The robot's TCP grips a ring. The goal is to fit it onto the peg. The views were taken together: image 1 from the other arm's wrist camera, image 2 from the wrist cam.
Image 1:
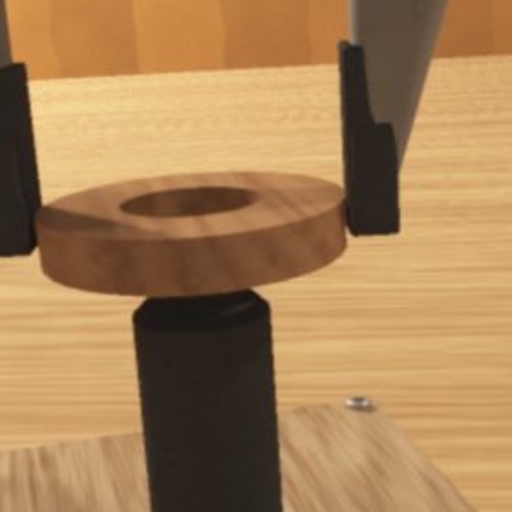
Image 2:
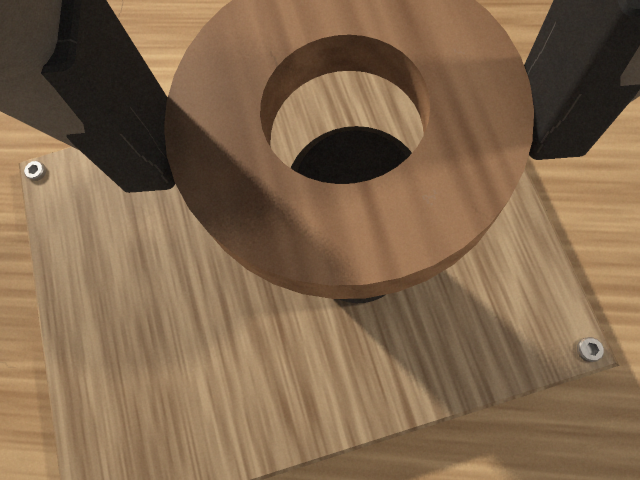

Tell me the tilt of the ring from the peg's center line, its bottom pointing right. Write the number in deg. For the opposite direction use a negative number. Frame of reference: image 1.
0.0

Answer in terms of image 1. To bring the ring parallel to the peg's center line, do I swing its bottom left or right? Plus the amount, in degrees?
0.0 degrees

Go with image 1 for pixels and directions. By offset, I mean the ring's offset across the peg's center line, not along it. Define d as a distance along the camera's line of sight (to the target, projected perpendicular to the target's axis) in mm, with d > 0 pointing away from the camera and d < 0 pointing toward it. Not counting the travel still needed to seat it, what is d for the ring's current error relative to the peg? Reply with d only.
5.4

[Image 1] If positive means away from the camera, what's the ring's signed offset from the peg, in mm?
+5.4 mm

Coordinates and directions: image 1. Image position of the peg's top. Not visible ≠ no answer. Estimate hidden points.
x=200, y=300

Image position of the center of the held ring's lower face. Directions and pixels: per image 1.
x=194, y=252

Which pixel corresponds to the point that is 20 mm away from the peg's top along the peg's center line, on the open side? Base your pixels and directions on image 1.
x=191, y=191

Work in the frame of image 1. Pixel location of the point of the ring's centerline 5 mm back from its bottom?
x=192, y=225

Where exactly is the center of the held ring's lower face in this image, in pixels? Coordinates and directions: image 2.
x=346, y=136

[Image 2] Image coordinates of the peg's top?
x=354, y=183

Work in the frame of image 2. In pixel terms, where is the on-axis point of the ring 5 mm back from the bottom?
x=345, y=121

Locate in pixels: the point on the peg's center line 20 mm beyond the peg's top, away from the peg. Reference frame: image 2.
x=351, y=127

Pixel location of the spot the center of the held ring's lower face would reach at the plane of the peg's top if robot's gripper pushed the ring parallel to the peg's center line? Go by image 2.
x=347, y=156

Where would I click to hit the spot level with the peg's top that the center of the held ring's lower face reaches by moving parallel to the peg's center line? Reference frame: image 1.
x=197, y=291
